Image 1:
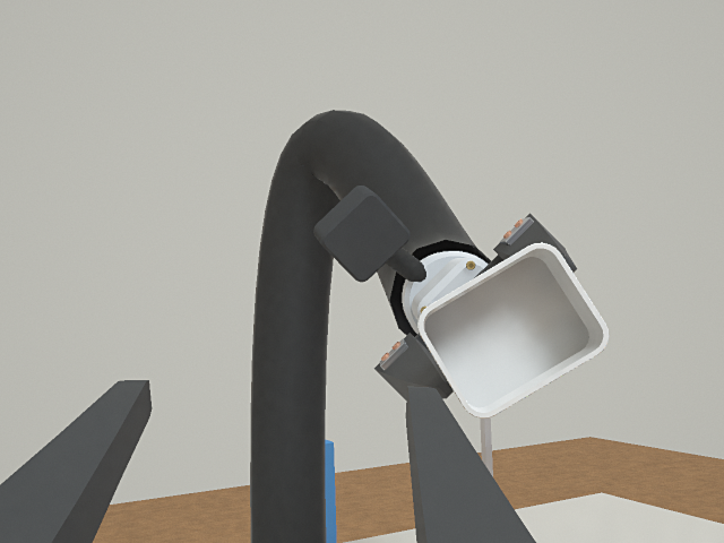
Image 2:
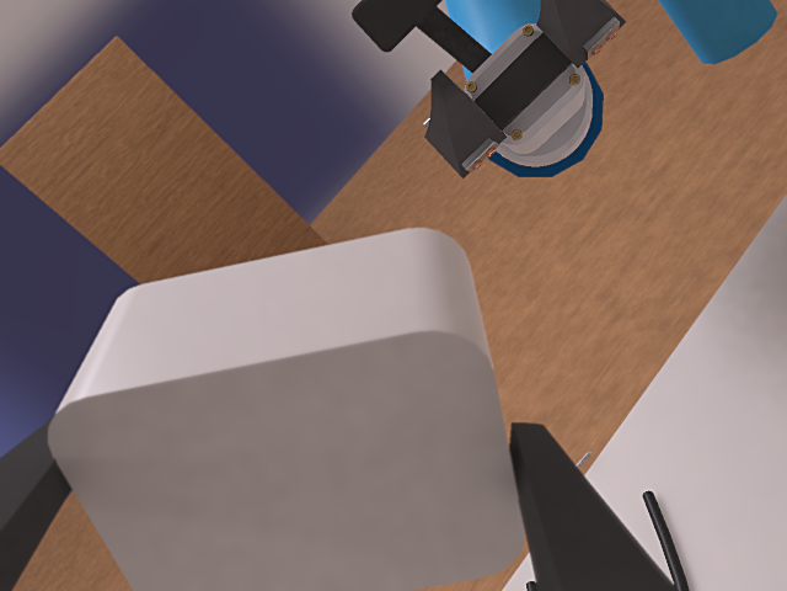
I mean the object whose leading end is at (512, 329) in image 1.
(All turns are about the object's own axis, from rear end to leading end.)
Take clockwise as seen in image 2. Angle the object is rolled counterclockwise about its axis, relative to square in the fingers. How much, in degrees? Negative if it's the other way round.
+14

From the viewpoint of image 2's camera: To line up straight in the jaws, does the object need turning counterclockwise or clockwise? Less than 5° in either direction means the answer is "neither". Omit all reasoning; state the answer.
clockwise

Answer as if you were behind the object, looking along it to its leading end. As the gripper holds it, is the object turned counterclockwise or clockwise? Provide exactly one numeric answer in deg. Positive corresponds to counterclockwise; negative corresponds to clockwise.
+14

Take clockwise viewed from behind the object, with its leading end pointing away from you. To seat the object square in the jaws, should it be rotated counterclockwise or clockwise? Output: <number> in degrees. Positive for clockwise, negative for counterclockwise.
+14

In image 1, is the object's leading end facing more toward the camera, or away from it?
toward
